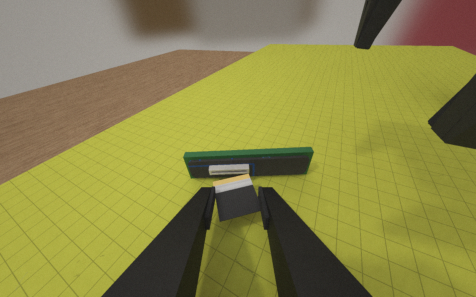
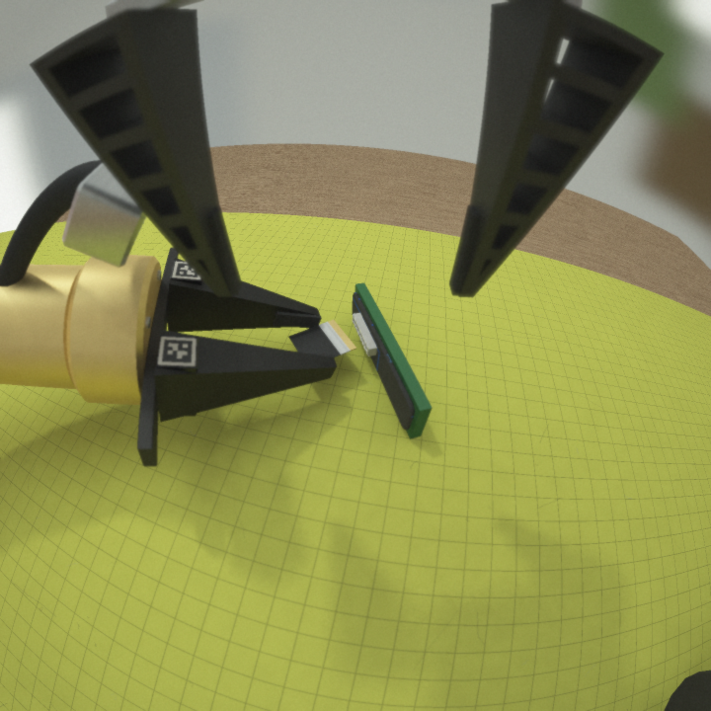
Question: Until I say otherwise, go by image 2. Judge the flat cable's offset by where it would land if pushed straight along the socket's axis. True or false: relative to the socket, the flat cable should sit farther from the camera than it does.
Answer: True
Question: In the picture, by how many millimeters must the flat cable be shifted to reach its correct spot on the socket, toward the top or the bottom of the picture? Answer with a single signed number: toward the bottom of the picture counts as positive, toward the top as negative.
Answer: +1.9 mm
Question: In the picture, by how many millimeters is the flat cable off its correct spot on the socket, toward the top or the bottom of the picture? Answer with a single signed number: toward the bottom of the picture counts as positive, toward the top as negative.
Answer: -1.9 mm
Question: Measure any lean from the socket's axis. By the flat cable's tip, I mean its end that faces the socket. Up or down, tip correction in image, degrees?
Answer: Down 11°
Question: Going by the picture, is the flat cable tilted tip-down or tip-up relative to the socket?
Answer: tip-up
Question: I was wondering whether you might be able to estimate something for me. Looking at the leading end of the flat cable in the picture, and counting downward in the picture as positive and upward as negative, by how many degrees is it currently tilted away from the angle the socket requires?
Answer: -11°
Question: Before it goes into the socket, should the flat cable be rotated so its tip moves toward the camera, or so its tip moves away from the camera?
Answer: It should be rotated so its tip moves toward the camera.
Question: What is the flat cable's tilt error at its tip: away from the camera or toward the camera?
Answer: The tip is off by 10° away from the camera.
